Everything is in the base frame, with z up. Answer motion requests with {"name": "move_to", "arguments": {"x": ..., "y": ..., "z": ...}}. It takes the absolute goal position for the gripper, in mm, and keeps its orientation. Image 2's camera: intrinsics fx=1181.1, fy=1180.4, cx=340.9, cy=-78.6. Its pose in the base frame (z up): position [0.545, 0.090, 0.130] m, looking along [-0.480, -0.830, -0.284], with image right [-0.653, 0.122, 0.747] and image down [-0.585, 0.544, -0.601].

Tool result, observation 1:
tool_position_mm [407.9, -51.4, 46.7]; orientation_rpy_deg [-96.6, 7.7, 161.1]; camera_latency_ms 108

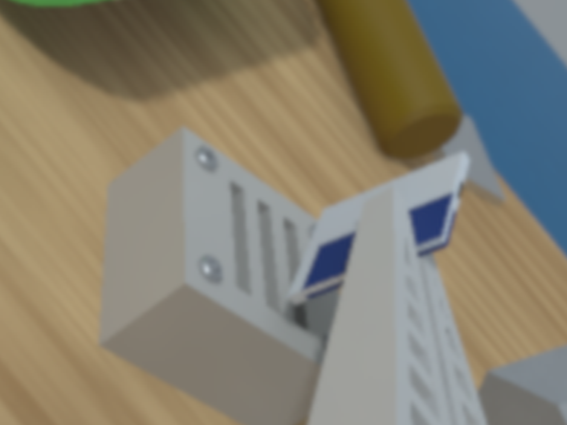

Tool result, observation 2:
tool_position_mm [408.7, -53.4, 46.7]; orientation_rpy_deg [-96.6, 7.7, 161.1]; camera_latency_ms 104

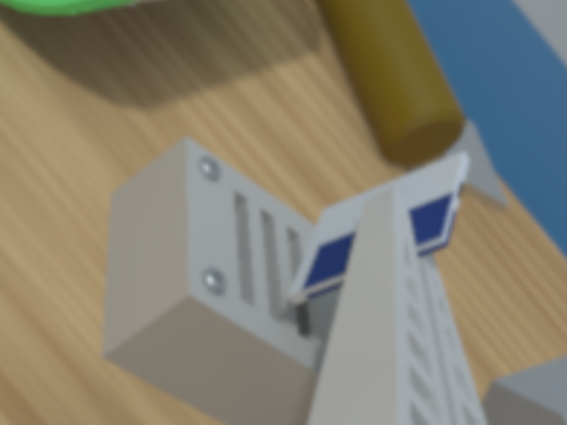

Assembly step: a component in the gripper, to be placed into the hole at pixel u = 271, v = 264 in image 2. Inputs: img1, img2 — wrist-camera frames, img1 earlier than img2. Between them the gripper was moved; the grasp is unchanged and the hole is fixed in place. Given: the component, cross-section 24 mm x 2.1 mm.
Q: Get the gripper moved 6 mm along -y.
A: {"name": "move_to", "arguments": {"x": 408.7, "y": -59.4, "z": 46.7}}

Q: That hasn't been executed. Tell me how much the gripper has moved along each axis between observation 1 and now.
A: [0.8, -2.0, 0.0]

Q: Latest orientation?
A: [-96.6, 7.7, 161.1]
